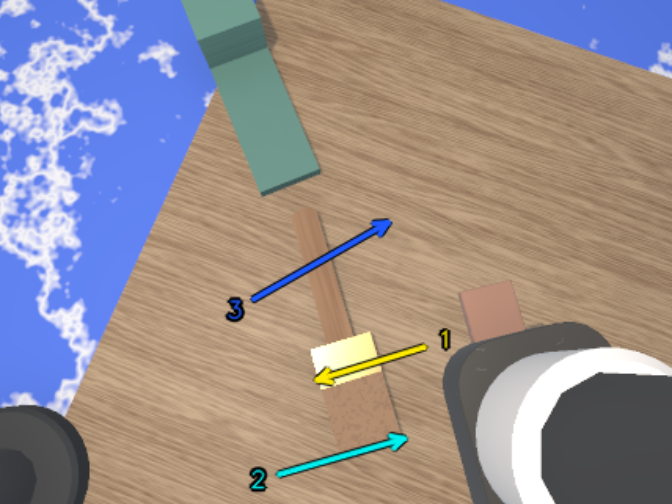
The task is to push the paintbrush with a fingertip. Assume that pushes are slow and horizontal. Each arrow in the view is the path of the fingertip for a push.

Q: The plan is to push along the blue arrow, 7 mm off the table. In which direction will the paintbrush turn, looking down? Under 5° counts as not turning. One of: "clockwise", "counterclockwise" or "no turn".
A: clockwise

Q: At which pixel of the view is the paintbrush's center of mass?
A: (341, 344)

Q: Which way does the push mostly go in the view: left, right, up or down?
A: right

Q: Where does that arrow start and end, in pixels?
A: From (253, 299) to (387, 222)
